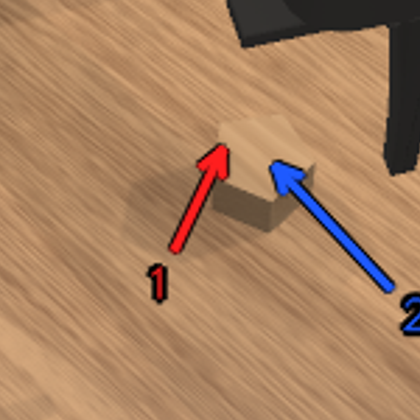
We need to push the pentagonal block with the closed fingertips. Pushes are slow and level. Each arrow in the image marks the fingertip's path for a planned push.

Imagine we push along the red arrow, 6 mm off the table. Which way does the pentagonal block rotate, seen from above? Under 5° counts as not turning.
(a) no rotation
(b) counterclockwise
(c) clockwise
c
